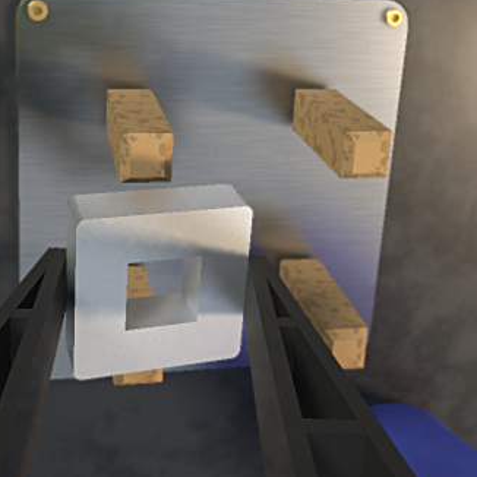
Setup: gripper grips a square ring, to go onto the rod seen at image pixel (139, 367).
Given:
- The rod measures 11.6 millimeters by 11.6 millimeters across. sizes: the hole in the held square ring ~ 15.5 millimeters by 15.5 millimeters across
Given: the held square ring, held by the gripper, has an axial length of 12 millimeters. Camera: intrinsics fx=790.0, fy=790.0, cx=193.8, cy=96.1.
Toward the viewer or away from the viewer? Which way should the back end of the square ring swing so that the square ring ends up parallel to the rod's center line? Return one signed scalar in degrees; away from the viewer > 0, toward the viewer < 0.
-4
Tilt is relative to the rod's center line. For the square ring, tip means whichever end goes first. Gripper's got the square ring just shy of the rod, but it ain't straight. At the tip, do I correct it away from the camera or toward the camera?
Away
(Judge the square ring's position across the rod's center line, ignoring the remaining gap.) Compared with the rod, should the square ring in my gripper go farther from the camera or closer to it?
It should go farther from the camera.
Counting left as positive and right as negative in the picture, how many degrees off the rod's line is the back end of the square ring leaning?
-6°
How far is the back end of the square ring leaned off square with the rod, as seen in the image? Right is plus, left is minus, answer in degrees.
6°
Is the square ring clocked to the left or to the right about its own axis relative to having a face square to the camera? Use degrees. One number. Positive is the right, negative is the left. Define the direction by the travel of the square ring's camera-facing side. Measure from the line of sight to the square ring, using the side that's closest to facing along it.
26
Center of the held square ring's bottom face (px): (149, 265)
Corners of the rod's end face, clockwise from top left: (124, 354), (156, 352), (155, 380), (123, 382)
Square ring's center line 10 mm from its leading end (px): (161, 289)
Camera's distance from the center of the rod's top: 19.9 cm
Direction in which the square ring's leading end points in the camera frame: [-0.30, -0.30, 0.90]
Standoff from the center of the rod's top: 7.8 mm
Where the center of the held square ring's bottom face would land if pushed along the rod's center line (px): (144, 249)
